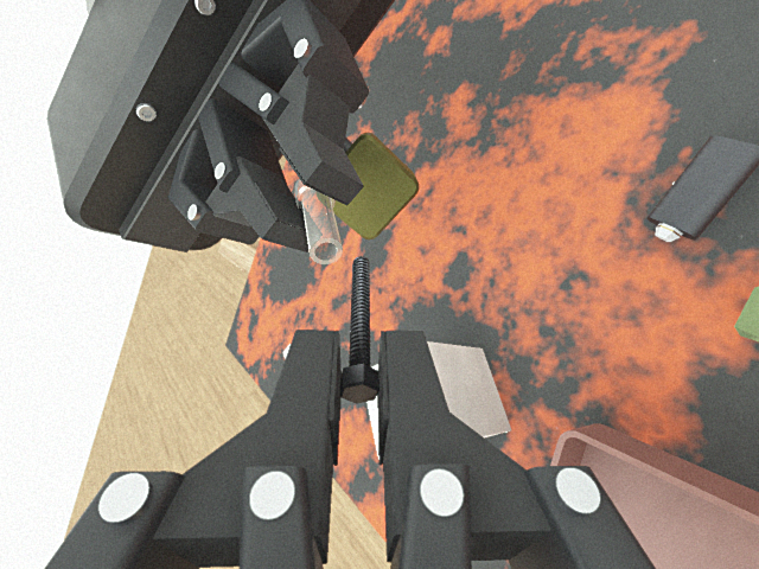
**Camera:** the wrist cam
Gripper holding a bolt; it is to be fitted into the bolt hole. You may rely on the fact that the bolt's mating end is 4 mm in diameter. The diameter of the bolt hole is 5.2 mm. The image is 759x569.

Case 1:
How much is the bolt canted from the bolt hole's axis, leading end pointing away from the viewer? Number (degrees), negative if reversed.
+1

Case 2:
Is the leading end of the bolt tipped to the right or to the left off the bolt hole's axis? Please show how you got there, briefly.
Leading end at (361, 262)
30 mm back along its center line: (359, 376)
If it were straight, that would be at (393, 372)
The difference has a component of 33.9 px to the left
At about 5.79 px/mm, that's 33.9 / 5.79 = 5.9 mm
Its tail end leans asin(5.9 / 30) = 11° that way, so its leading end points to the right
Answer: right

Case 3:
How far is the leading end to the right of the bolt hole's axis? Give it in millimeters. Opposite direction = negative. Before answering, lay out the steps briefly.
Leading end at (361, 262), bolt hole at (326, 251)
Gap along the axis ≈ 4.4 mm
Pushed straight in, it lands at (357, 250)
Its miss has a component of 30.6 px to the right
Scale that way ≈ 4.26 px/mm
Offset = 30.6 / 4.26 = 7.2 mm
Answer: +7.2

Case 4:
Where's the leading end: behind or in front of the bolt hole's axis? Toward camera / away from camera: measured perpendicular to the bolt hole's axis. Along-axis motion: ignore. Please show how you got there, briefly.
Leading end at (361, 262), bolt hole at (326, 251)
Gap along the axis ≈ 4.4 mm
Pushed straight in, it lands at (357, 250)
Its miss has a component of 6.1 px away from the viewer
Scale that way ≈ 3.3 px/mm
Offset = 6.1 / 3.3 = 1.8 mm
Answer: behind
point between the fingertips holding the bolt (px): (359, 359)
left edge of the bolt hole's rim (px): (315, 254)
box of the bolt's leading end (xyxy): [352, 255, 369, 268]
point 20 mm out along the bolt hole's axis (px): (338, 315)
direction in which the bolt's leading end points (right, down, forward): [-0.03, -0.70, 0.71]
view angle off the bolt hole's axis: 39 degrees
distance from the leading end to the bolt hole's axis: 7.4 mm
